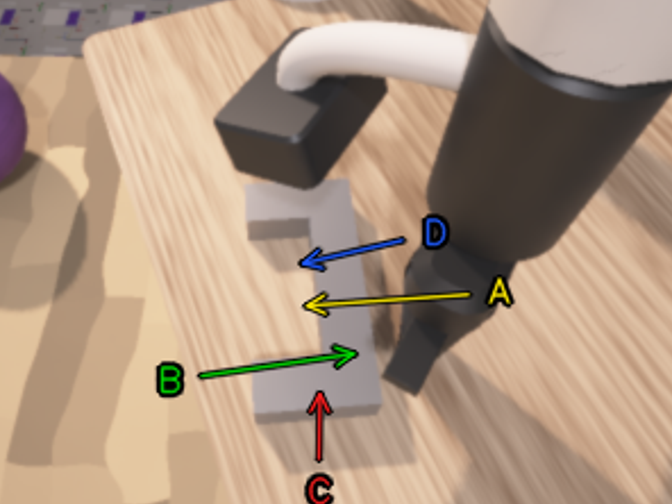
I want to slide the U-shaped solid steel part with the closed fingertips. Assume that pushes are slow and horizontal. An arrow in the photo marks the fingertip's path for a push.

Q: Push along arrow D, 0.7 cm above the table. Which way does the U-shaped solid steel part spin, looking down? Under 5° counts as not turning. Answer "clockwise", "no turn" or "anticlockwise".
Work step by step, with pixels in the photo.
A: The push goes from [402, 240] to [303, 263].
In the photo, it goes mostly left.
The center of mass is at [318, 290].
The push's line passes above the center of mass.
Pushing left, above the center of mass, turns it counterclockwise.
Answer: anticlockwise
